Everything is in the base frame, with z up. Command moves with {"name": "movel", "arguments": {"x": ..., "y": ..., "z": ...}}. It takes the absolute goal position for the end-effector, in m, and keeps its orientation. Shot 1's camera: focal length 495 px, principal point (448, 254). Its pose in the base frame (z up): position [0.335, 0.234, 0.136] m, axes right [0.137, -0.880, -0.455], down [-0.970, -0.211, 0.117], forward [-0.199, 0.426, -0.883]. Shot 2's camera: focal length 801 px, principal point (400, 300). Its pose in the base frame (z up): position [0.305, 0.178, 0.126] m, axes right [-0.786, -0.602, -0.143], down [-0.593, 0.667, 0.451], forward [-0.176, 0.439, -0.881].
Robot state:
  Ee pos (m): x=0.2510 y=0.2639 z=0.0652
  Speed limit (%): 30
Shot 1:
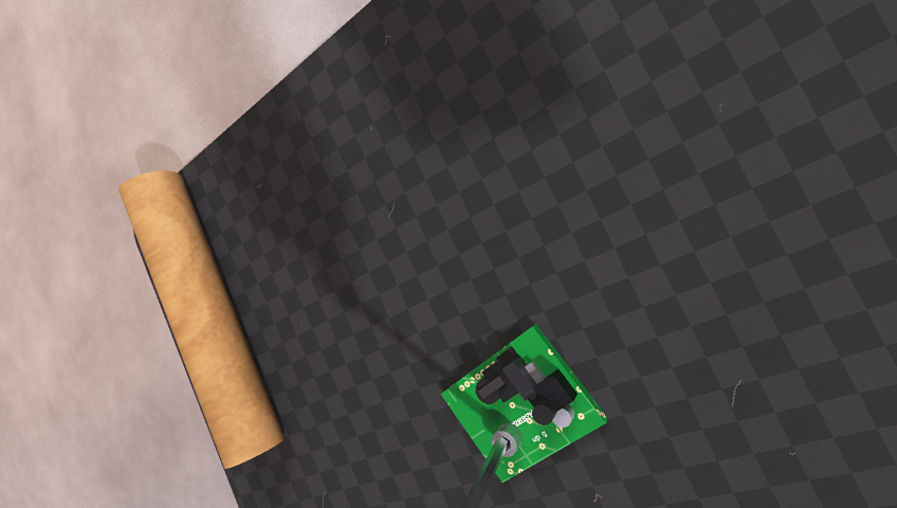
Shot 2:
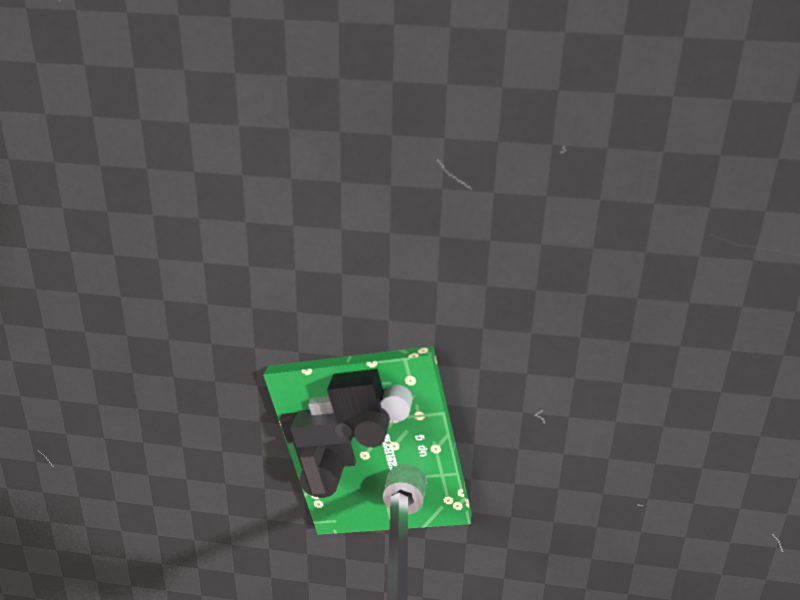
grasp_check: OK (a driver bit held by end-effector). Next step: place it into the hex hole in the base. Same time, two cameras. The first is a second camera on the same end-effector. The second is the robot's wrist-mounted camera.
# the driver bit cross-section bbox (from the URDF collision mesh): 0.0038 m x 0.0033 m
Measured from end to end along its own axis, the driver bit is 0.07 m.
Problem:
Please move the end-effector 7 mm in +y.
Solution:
{"name": "movel", "arguments": {"x": 0.2510, "y": 0.2709, "z": 0.0652}}

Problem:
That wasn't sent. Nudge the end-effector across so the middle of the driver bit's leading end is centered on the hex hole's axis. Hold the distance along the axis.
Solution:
{"name": "movel", "arguments": {"x": 0.2506, "y": 0.2634, "z": 0.0652}}

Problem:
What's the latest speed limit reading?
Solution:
30%
